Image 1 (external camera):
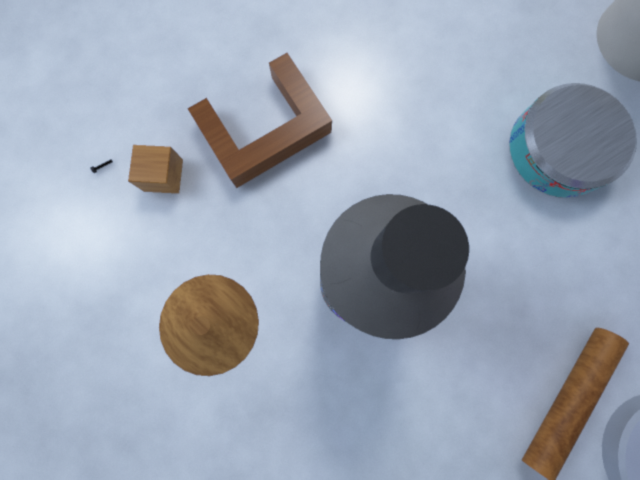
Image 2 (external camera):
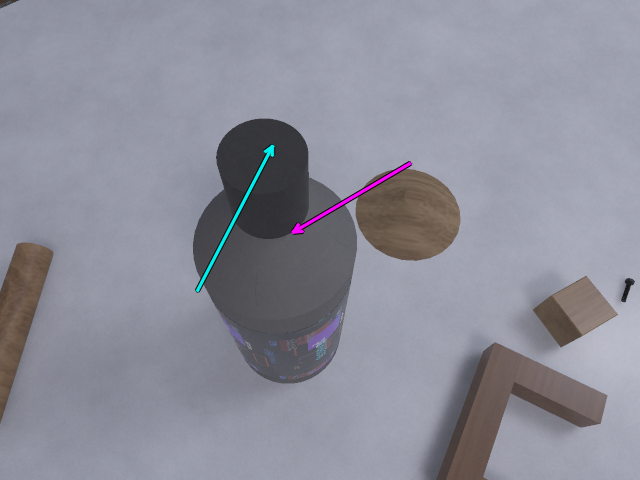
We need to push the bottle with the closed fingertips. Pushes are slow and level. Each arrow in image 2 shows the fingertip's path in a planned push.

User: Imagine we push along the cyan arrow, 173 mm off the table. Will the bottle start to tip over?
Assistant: Yes
